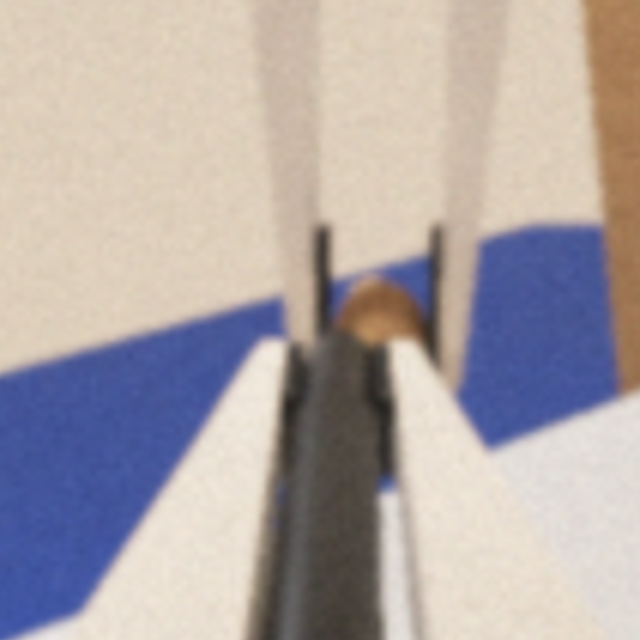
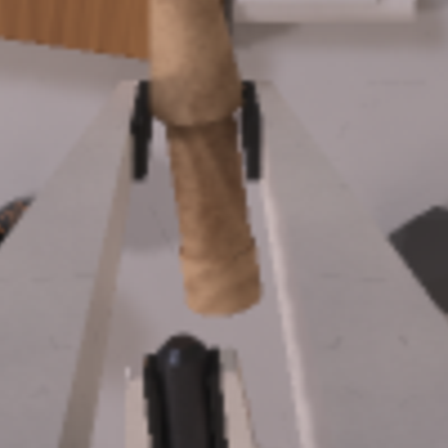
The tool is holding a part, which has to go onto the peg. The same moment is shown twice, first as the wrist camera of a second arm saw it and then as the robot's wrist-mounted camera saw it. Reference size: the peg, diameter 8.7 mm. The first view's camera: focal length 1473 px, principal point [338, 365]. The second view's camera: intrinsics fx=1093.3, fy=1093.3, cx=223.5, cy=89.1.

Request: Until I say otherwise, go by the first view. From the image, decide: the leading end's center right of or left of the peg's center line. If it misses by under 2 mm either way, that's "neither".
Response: right

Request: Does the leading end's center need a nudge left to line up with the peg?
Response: yes

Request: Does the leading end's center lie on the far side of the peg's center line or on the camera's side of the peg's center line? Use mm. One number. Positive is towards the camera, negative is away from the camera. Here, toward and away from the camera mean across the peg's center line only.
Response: -9.1

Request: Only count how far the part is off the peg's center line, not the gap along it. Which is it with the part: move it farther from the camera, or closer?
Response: Move it closer to the camera, 9.1 mm.

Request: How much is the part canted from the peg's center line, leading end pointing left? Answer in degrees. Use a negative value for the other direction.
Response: -3

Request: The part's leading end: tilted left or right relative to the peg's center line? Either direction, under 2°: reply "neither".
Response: right
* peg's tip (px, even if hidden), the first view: [340, 358]
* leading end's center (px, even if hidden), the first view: [398, 418]
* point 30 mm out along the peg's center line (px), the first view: [343, 305]
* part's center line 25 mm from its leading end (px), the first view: [385, 368]
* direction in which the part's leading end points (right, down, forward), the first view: [0.04, 0.26, -0.96]
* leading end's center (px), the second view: [224, 298]
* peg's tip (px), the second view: [181, 341]
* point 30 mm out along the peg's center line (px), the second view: [166, 173]
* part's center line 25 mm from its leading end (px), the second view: [206, 165]
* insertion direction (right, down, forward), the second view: [0.07, 0.96, 0.27]
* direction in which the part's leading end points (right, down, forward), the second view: [0.12, 0.96, 0.26]
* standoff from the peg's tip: 2.8 mm
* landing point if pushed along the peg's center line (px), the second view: [225, 313]
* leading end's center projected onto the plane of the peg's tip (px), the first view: [399, 425]

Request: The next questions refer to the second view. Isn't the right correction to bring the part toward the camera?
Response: Yes
